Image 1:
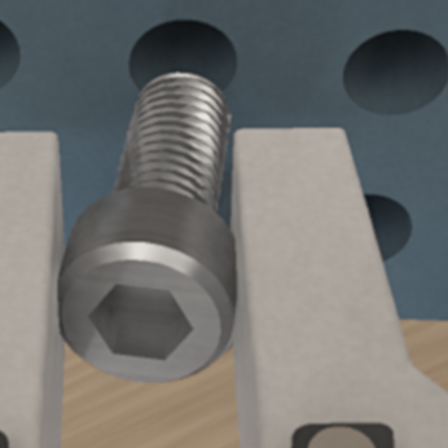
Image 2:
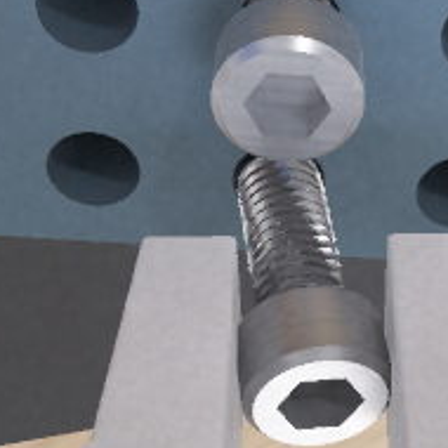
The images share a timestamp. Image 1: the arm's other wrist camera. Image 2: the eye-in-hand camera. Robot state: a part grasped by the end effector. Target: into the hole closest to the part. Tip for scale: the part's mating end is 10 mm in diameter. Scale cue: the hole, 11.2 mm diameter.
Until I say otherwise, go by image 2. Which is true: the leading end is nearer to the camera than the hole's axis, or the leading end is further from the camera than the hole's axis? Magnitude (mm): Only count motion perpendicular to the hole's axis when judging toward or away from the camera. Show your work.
Image 2: leading end at (278, 179), hole at (278, 181)
Image 1: leading end at (183, 110), hole at (182, 63)
Let g be the gap along the axis, d the offset away from image 2's camera, and s the offset to the right in image 2
s ≈ -0.1 mm
In image 2 it looks -0.2 mm out along the axis: 0.62 g + 0.78 d = -0.2
In image 1 it looks 4.8 mm out along the axis: 0.6 g - 0.79 d - 0.1 s = 4.8
Solving: g = 3.7 mm, d = -3.2 mm
So: nearer, 3.2 mm
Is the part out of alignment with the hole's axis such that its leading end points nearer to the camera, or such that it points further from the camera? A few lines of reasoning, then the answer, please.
Leading end at (278, 179)
30 mm back along its center line: (316, 383)
If it were straight, that would be at (270, 368)
The difference has a component of 16.8 px further from the camera
At about 6.96 px/mm, that's 16.8 / 6.96 = 2.4 mm
Its tail end leans asin(2.4 / 30) = 5° that way, so its leading end points nearer to the camera
So: nearer
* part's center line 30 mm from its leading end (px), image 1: (144, 302)
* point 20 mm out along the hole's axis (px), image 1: (192, 193)
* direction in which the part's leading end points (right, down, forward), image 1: [0.13, -0.53, 0.84]
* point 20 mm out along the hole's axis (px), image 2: (273, 296)
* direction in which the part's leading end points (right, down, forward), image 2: [-0.14, -0.68, 0.71]
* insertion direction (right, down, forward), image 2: [0.01, -0.63, 0.78]
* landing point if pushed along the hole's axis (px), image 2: (279, 160)
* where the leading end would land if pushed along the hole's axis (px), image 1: (181, 88)
